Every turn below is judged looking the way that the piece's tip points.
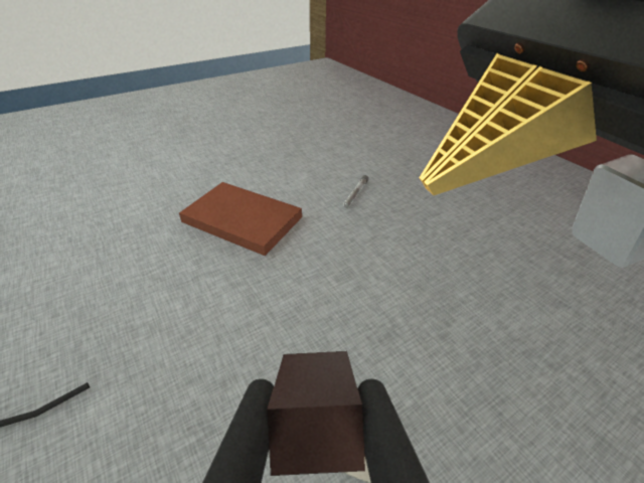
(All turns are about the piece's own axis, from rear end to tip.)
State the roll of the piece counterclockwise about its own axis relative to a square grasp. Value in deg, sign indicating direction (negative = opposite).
3
